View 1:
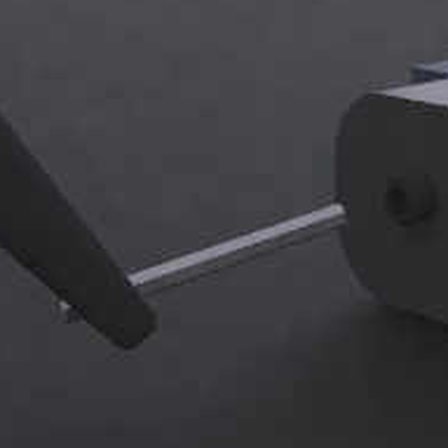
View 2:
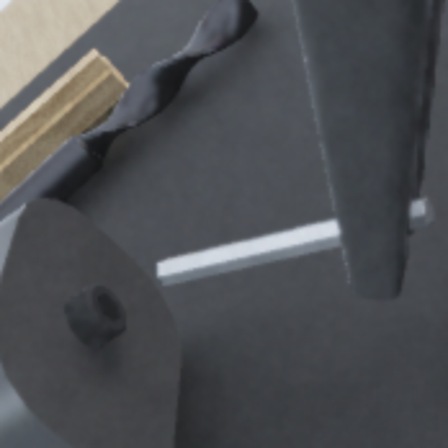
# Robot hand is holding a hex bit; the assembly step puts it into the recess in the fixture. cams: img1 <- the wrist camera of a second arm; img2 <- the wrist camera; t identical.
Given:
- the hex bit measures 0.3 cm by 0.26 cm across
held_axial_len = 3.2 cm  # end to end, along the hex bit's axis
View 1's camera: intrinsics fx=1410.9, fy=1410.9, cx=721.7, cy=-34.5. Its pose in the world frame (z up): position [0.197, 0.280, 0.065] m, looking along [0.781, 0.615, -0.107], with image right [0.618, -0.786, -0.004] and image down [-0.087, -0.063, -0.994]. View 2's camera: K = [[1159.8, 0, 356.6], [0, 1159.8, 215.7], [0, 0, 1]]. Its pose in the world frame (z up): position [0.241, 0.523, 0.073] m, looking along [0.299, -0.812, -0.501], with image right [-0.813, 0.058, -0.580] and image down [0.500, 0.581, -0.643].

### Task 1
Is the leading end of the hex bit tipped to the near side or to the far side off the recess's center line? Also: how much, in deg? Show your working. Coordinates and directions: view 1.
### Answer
If it were straight, the hex bit would be seen about 55° from end-on
It's seen about 73° from end-on
Its back end leans 73 - 55 = 18° to the far side, so its leading end points to the near side
=> Near side, 18°
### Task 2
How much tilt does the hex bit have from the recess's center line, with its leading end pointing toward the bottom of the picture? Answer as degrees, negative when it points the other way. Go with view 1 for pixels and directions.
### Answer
-4
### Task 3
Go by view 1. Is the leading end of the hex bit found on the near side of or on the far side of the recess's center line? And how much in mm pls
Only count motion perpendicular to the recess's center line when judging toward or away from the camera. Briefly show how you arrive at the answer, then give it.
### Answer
View 1: leading end at (343,214), recess at (398,200)
View 2: leading end at (164,273), recess at (109,307)
Let g be the gap along the axis, d the offset away from view 1's camera, and s the offset downward in view 1
s ≈ -0.2 mm
In view 1 it looks 6.8 mm out along the axis: 0.8 g + 0.6 d = 6.8
In view 2 it looks 7.0 mm out along the axis: 0.87 g - 0.34 d + 0.37 s = 7.0
Solving: g = 8.3 mm, d = 0.3 mm
=> Far side, 0.3 mm
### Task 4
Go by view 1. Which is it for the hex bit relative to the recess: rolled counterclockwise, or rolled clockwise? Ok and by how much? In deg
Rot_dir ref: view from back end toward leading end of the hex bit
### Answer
Can't tell exactly from this view: probably between 23° clockwise and 5° counterclockwise. A closer look or another angle would help.
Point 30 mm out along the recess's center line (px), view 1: (181,260)
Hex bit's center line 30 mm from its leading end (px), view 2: (407,215)
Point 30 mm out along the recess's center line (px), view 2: (321,172)
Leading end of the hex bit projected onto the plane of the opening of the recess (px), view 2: (108,308)
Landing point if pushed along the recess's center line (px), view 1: (397,199)
